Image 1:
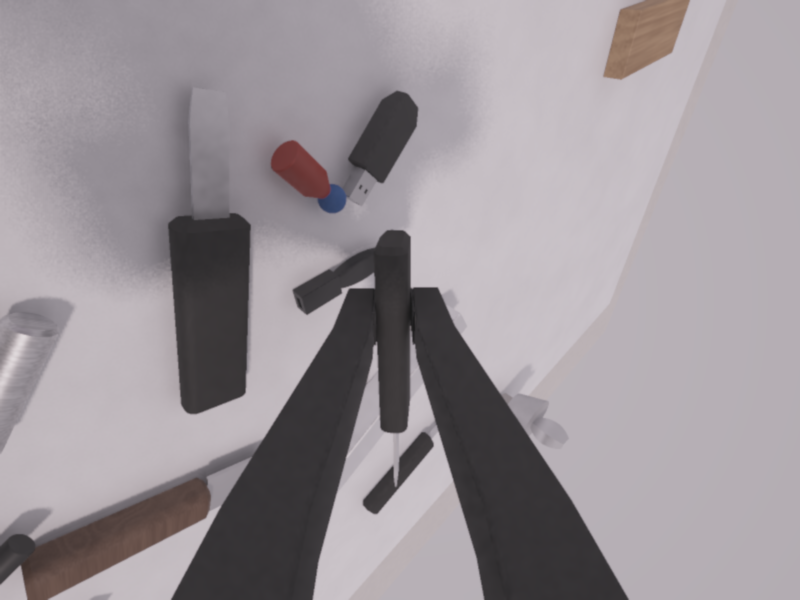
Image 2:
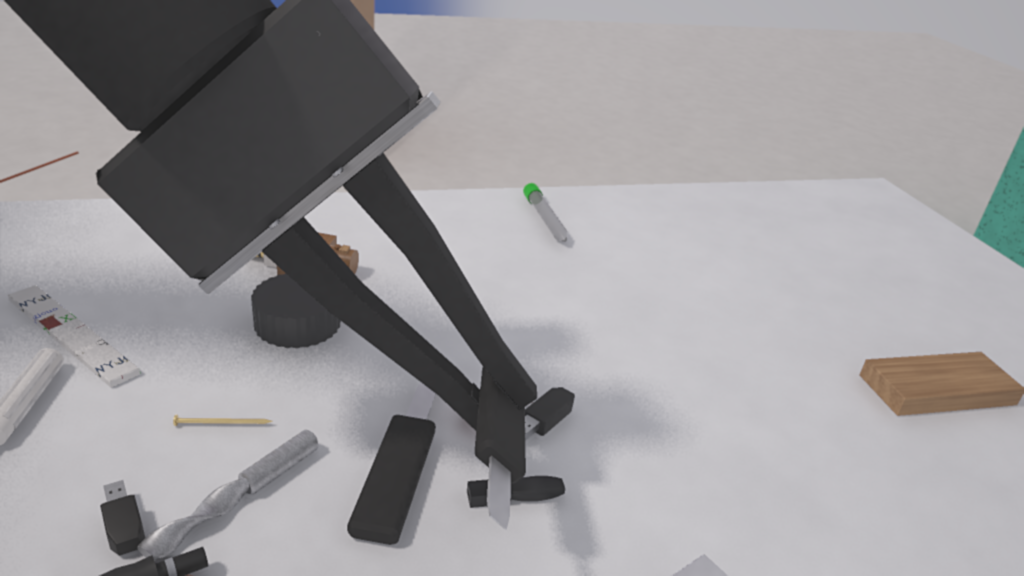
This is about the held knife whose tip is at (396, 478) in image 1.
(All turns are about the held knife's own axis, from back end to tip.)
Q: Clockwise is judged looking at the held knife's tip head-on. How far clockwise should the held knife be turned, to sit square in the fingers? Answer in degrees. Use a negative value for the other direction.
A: 6
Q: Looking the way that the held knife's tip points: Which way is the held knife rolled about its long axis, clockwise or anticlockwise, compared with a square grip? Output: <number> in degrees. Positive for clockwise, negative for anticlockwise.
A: 6
